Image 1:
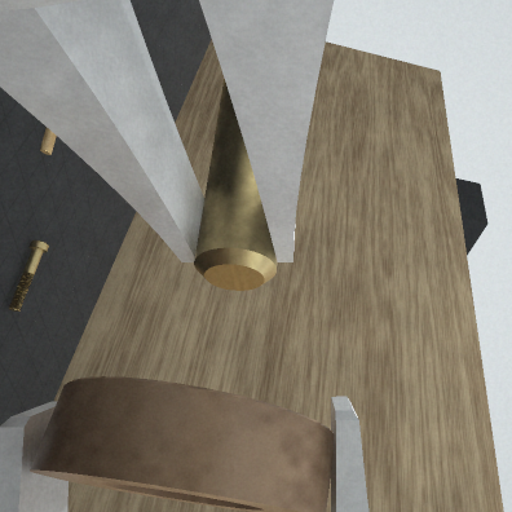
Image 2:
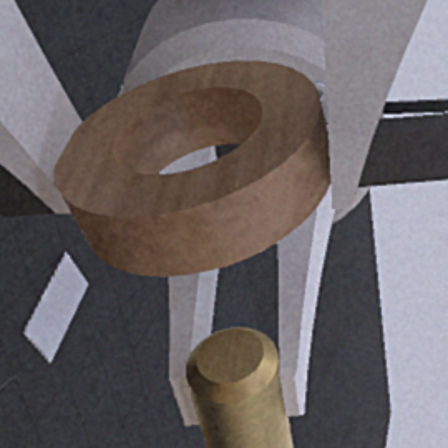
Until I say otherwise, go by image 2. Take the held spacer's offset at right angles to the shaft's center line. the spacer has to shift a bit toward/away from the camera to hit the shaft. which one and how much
toward, 8.9 mm
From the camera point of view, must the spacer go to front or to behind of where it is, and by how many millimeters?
To front, 8.9 mm
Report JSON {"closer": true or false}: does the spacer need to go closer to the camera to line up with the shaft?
{"closer": true}
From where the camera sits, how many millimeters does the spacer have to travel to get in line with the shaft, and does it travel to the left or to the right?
2.3 mm, to the left
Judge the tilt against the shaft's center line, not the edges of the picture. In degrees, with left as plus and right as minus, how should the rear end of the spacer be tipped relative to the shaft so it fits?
-8°
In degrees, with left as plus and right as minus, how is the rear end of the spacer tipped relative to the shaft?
+8°
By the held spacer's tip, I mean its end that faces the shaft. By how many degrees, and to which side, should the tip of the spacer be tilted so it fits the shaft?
8° to the left
